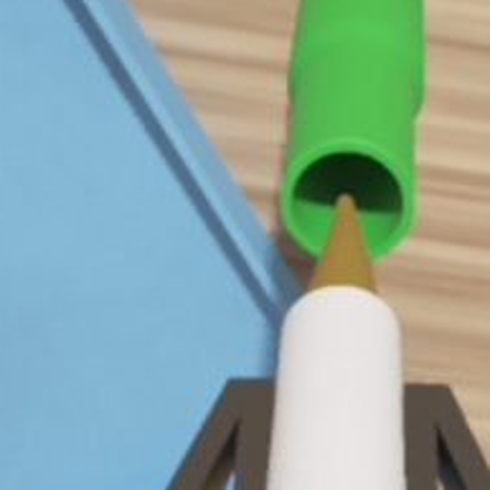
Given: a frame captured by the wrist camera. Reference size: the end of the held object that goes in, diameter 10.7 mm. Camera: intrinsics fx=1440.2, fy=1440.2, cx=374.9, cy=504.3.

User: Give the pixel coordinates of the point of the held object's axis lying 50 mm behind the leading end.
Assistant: (338, 409)
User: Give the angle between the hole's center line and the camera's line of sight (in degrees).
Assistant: 27°
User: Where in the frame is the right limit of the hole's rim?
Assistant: (403, 208)
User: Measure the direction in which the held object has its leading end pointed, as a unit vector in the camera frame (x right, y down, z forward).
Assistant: [0.00, -0.61, 0.79]
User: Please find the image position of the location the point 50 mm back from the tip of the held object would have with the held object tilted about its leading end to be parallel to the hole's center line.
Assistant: (329, 415)
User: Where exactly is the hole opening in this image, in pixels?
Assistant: (347, 203)
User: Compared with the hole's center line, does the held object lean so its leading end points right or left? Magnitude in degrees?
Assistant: left, 1°
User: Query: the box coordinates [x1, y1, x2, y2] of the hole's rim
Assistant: [291, 150, 403, 254]
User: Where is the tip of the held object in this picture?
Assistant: (345, 202)
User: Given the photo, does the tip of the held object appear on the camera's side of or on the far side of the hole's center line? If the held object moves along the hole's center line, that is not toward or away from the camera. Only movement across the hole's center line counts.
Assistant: camera's side
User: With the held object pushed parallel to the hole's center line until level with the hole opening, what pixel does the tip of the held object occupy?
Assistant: (346, 181)
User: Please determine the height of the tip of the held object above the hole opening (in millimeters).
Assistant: 6.5 mm
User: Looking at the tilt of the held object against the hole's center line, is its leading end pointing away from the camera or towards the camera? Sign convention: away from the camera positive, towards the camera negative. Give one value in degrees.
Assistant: 1
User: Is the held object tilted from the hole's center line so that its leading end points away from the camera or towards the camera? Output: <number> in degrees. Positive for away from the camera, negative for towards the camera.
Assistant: 1
